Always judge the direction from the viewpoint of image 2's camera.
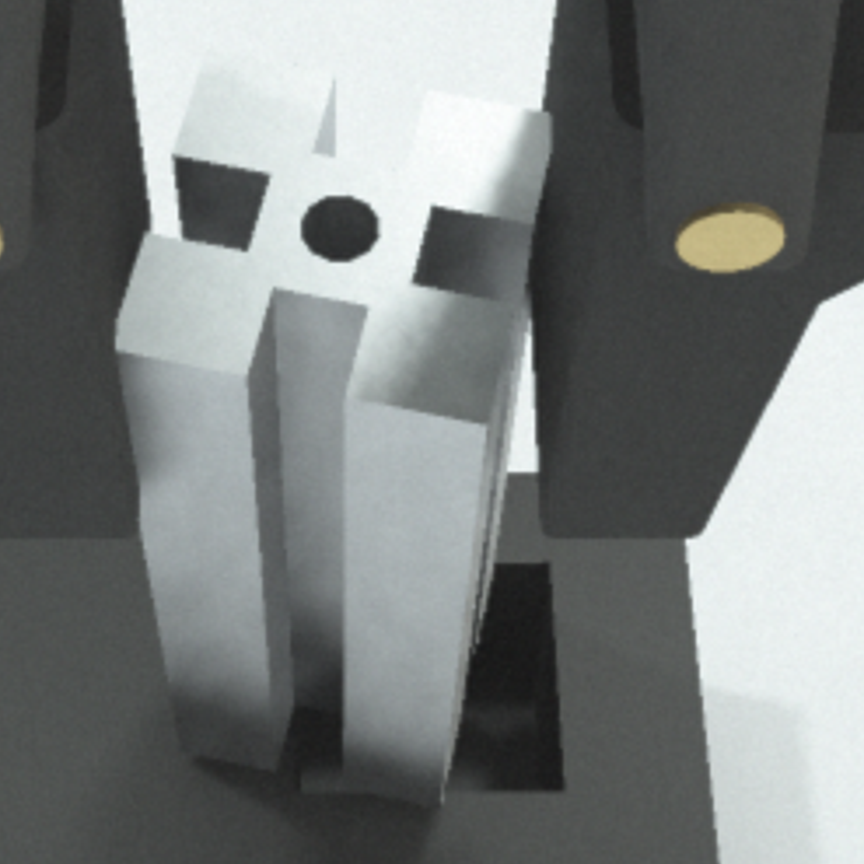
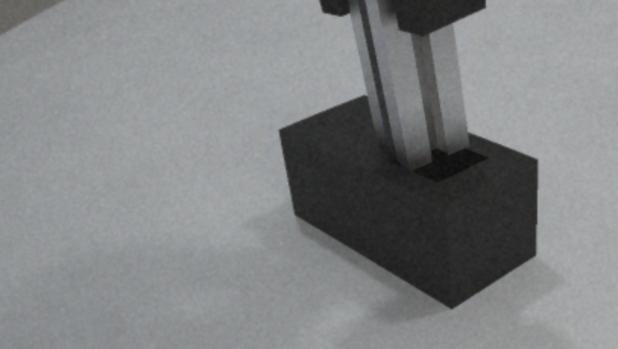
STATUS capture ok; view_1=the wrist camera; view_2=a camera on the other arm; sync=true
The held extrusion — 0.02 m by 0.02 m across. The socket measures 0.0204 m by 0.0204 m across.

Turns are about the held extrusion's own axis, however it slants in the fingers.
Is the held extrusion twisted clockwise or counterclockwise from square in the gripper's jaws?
Clockwise
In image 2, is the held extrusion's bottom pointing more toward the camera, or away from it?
Away
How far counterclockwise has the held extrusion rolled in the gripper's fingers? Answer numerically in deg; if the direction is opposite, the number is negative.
-13
